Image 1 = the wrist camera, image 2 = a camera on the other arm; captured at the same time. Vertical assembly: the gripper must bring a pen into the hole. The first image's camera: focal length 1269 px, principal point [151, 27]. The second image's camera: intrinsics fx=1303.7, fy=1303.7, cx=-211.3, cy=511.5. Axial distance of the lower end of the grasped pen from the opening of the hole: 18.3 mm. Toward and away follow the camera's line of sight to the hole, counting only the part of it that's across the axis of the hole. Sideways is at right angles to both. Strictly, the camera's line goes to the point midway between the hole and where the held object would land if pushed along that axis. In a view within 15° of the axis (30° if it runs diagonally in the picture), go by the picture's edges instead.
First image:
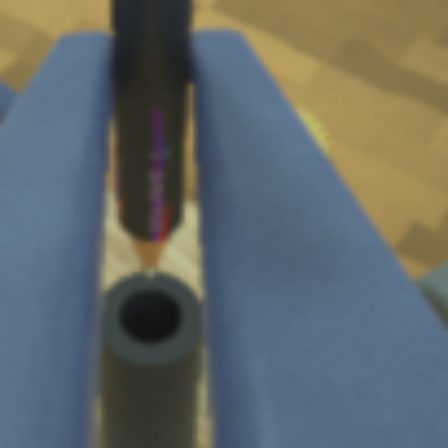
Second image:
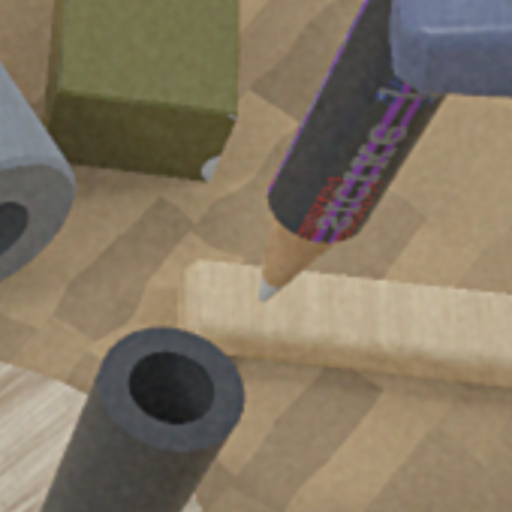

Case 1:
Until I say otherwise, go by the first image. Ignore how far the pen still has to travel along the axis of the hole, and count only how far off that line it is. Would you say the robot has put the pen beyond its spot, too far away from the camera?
No
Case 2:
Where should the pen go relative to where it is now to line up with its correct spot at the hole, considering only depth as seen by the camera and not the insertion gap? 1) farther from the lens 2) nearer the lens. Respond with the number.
1
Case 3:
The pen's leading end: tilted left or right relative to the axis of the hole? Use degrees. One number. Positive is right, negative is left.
0
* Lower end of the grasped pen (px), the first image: [149, 274]
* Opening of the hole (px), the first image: [150, 316]
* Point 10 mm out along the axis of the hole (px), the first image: [150, 280]
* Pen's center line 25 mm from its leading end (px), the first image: [150, 166]
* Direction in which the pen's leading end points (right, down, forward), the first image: [0.00, 0.70, 0.71]
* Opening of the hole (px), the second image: [171, 387]
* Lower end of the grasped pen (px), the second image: [263, 298]
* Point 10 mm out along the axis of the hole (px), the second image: [196, 338]
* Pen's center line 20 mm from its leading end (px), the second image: [339, 165]
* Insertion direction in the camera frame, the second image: [-0.02, 0.45, 0.89]
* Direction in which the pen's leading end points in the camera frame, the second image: [-0.02, 0.45, 0.89]
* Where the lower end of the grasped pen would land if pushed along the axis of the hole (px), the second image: [209, 392]
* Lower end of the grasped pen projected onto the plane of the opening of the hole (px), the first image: [149, 341]
